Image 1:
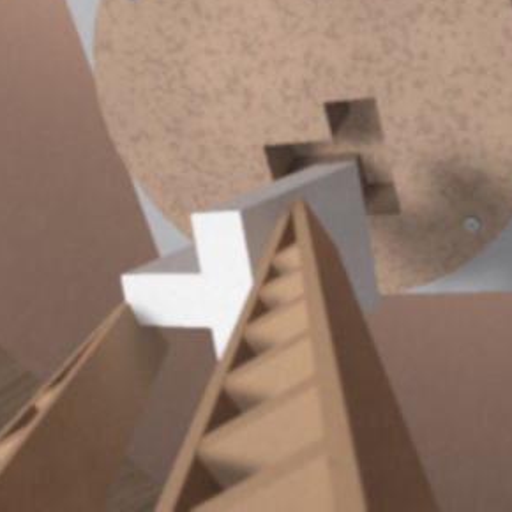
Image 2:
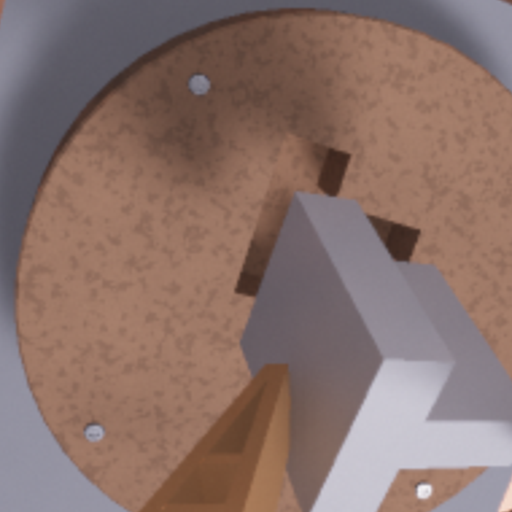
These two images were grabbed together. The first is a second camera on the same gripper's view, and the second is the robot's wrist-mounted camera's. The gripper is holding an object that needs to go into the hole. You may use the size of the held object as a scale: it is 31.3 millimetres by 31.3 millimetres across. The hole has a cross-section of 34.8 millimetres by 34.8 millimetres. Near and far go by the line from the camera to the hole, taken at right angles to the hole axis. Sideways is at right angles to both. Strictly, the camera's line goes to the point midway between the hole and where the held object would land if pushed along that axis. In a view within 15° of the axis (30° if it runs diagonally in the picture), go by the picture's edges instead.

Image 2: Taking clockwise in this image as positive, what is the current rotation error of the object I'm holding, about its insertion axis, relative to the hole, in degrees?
-5°
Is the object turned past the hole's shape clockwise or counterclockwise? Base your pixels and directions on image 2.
counterclockwise
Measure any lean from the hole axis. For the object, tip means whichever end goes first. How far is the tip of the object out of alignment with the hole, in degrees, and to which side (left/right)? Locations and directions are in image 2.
5 degrees, left
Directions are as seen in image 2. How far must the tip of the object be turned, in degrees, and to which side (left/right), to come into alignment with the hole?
5 degrees, right
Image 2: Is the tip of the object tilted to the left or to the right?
The tip is tilted to the left.
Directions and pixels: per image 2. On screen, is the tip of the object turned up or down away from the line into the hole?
up
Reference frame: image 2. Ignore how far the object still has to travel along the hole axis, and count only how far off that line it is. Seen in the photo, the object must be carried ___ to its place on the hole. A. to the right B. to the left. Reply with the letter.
A
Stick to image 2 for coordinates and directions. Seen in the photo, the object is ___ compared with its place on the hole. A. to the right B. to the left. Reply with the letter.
B
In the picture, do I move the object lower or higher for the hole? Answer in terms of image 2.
Move it lower in the picture.
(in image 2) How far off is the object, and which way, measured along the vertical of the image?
3 mm toward the top
